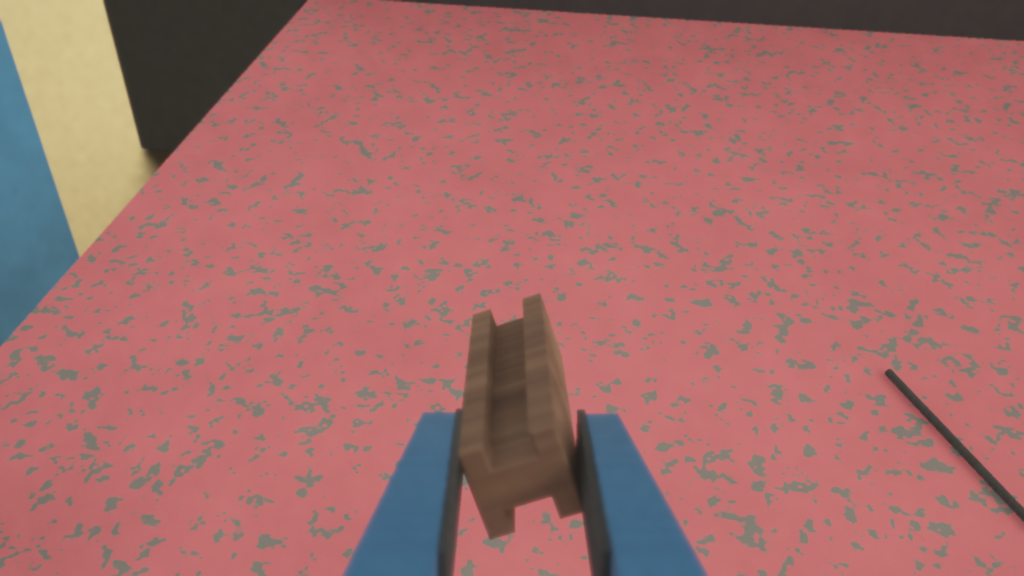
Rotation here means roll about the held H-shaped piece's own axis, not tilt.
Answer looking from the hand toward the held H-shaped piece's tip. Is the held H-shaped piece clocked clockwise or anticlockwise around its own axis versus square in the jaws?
Anticlockwise
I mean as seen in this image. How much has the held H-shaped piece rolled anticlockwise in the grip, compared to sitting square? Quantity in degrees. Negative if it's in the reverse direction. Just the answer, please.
19
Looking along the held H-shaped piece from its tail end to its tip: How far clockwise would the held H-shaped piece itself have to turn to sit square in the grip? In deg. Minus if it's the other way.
19
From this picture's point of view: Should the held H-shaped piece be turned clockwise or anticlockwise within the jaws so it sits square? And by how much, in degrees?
19 deg clockwise
